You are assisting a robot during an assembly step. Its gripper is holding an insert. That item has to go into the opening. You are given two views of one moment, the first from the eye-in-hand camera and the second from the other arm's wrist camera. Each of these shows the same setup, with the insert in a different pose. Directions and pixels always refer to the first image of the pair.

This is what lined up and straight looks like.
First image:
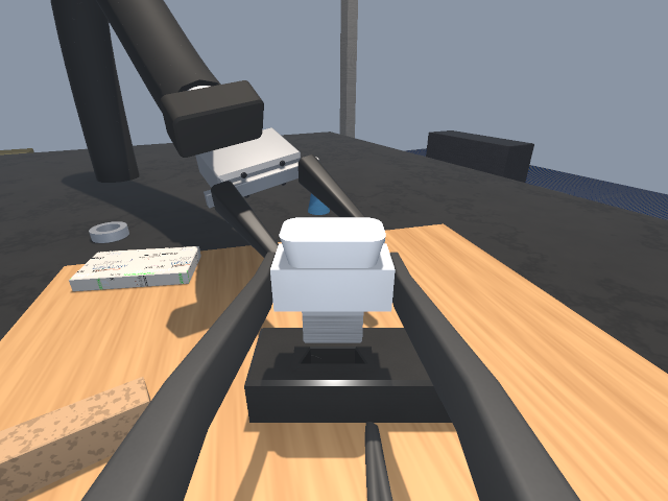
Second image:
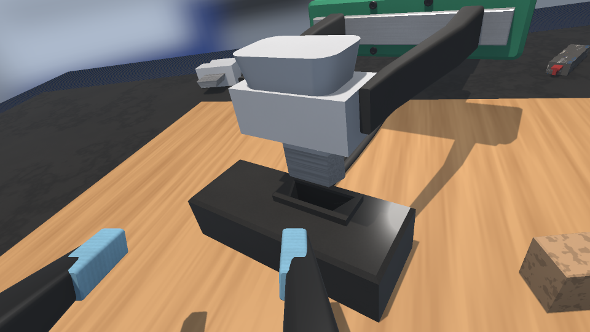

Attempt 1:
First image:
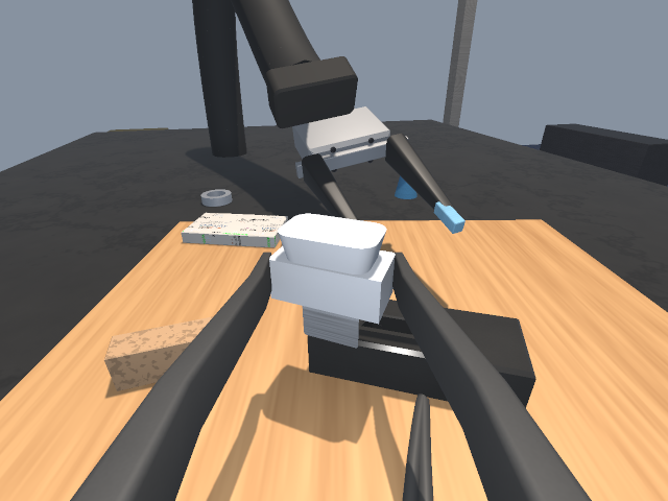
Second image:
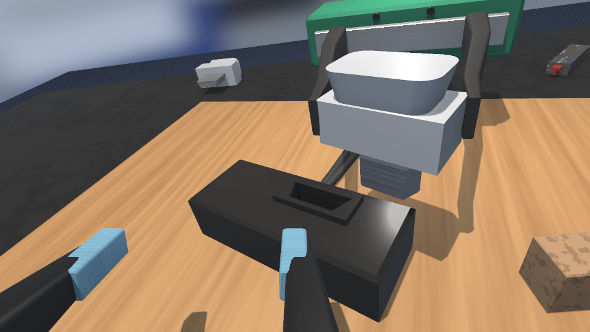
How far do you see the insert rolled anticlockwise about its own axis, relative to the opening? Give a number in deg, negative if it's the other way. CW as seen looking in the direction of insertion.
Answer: -6

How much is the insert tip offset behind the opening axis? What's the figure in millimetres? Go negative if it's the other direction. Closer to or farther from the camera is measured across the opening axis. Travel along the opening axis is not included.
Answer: -13.3

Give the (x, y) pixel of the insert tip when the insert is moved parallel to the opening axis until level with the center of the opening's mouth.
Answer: [333, 336]

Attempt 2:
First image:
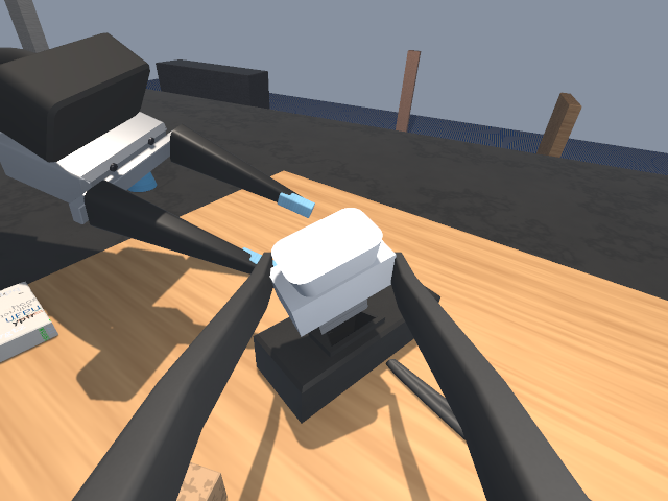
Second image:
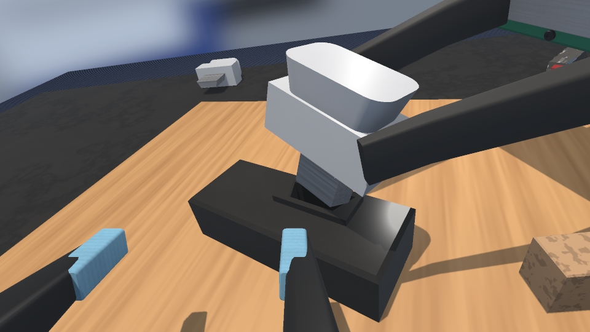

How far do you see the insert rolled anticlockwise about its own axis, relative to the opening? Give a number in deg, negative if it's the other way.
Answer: -11

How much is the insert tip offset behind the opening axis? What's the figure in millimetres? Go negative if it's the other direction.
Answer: -0.9

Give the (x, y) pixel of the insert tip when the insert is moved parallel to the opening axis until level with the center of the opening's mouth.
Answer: [340, 324]
